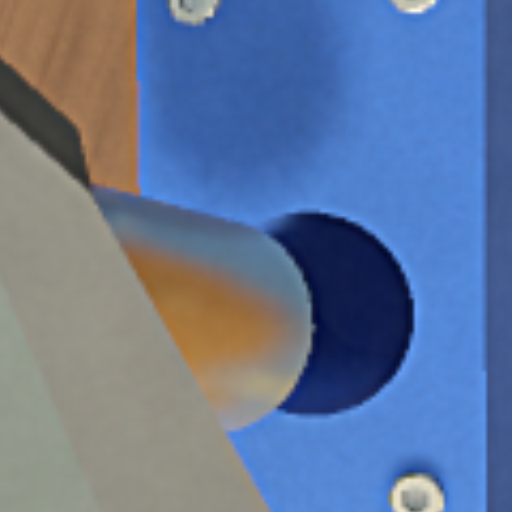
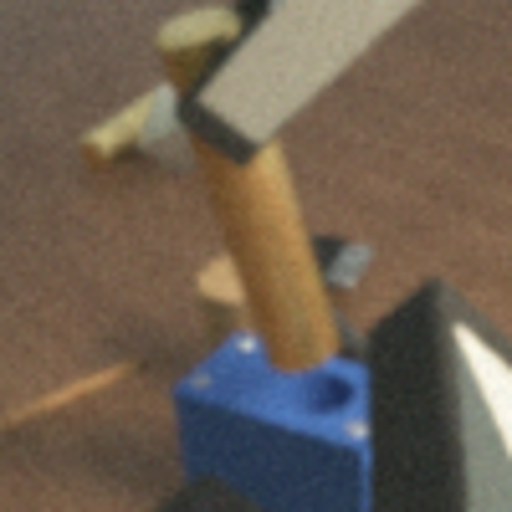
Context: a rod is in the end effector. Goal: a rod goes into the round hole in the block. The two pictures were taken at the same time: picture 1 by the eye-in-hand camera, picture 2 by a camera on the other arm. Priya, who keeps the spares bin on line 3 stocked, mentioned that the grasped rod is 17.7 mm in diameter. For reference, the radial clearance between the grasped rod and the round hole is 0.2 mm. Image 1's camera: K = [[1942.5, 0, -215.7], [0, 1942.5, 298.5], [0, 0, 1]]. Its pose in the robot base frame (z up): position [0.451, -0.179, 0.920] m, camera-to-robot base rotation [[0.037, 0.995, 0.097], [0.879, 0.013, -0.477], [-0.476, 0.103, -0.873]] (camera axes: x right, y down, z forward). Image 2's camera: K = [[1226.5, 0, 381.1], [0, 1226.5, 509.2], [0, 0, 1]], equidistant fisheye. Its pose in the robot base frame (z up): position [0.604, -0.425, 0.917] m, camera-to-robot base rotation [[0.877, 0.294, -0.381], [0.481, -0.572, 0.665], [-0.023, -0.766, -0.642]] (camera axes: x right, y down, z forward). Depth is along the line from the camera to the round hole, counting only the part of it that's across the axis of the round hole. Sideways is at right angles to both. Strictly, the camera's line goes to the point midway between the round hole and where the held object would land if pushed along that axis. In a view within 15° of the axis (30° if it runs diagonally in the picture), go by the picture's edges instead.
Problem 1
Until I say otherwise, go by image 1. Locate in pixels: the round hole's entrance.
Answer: (307, 314)
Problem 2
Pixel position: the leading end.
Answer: (217, 327)
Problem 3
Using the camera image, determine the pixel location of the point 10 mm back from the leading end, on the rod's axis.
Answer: (166, 319)
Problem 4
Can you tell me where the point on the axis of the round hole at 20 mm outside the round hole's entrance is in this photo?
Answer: (246, 342)
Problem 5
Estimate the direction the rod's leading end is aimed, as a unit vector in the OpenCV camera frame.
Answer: [0.58, 0.07, 0.81]
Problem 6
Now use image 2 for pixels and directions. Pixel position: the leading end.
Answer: (304, 356)
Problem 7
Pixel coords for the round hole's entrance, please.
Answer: (318, 393)
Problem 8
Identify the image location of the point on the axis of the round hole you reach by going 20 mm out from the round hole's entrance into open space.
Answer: (314, 322)
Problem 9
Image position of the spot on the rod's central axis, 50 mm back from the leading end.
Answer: (243, 169)
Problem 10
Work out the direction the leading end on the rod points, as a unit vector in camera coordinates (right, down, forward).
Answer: [0.23, 0.73, 0.64]
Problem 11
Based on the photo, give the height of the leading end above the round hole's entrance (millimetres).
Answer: 12.9 mm
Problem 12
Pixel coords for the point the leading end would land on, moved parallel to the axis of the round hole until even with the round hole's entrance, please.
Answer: (308, 401)
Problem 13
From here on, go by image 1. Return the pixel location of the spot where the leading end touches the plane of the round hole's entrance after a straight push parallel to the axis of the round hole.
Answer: (258, 310)
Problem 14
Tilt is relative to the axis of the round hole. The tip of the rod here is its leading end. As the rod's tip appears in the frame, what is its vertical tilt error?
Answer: Tip tilted down
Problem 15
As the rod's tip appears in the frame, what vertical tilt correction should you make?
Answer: Tip tilted up
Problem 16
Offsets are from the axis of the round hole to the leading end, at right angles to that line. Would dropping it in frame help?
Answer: Yes
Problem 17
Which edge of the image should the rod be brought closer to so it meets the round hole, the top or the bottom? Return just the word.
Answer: bottom
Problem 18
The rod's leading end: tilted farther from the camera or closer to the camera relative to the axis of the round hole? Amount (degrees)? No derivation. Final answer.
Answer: Closer, 2°
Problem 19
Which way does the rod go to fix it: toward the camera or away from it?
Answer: Toward the camera, 3.9 mm.
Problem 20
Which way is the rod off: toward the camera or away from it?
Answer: Away from the camera, 3.9 mm.
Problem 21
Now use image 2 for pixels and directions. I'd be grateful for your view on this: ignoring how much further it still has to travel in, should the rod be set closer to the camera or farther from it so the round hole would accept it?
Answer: farther
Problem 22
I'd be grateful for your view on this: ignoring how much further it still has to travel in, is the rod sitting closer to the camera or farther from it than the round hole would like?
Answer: closer
